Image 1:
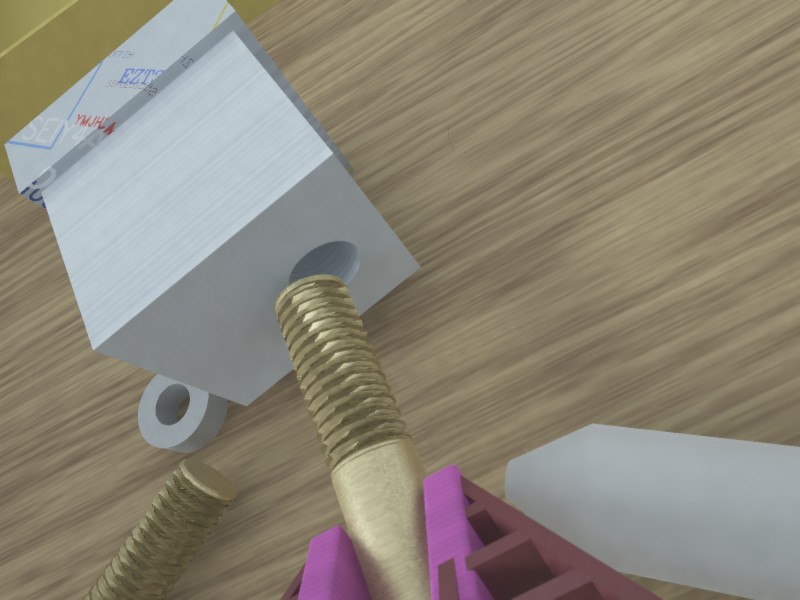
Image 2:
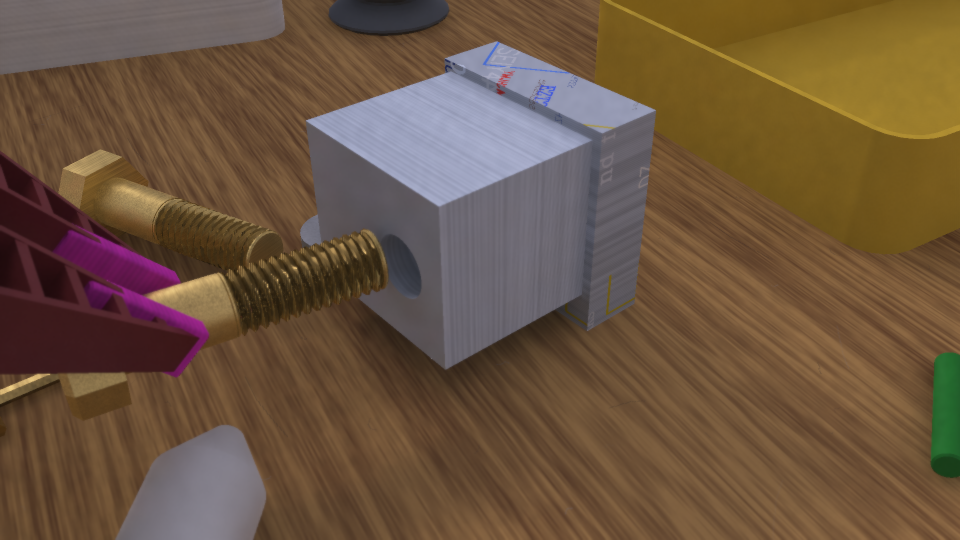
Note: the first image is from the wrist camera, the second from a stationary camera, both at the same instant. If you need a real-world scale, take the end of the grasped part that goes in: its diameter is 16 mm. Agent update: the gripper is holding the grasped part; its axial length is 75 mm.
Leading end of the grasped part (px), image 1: (310, 297)
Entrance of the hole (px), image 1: (325, 272)
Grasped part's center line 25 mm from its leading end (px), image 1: (350, 402)
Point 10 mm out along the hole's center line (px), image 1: (347, 304)
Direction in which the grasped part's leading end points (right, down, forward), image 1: [-0.38, -0.78, 0.51]
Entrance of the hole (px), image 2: (400, 266)
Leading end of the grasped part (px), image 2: (375, 258)
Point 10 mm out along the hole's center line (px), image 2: (366, 282)
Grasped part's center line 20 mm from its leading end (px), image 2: (298, 282)
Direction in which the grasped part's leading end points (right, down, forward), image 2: [0.86, -0.29, 0.42]
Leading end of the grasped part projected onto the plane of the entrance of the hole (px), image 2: (387, 253)
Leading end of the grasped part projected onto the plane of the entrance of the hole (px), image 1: (303, 285)
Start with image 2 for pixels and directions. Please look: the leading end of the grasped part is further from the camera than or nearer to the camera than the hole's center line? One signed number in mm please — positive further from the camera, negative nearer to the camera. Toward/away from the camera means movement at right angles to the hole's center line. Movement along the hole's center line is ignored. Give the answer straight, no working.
3
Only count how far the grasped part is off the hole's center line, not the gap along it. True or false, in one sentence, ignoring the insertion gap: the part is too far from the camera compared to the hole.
True, it is too far from the camera.
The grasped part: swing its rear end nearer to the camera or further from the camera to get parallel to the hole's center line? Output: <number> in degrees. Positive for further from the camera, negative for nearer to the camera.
-7
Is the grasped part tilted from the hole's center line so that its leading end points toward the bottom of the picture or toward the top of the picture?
Down
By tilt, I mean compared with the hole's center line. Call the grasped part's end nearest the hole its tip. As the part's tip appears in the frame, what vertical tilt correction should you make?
Tip tilted up
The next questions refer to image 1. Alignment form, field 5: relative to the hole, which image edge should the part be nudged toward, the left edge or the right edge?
Right edge
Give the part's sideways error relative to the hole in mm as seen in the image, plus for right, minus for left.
-6 mm
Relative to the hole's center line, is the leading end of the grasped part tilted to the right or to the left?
Right
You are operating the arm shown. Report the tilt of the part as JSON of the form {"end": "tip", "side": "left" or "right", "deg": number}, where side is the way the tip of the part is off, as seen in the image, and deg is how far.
{"end": "tip", "side": "right", "deg": 9}
